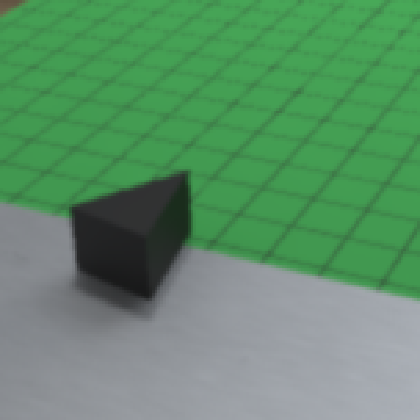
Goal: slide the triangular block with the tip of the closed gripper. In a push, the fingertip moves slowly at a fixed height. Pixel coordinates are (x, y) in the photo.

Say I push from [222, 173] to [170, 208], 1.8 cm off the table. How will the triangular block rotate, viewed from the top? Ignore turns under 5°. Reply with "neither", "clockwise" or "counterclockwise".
neither
